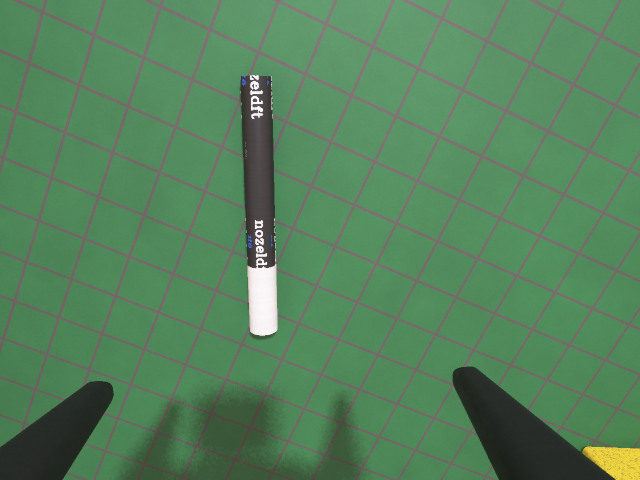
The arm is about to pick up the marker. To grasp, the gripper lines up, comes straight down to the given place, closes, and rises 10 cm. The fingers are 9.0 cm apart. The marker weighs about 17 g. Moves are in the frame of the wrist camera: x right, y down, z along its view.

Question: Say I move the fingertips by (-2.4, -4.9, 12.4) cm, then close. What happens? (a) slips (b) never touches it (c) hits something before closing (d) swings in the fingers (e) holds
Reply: b

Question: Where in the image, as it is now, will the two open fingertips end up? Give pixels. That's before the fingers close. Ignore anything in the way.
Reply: (168, 222) and (340, 216)
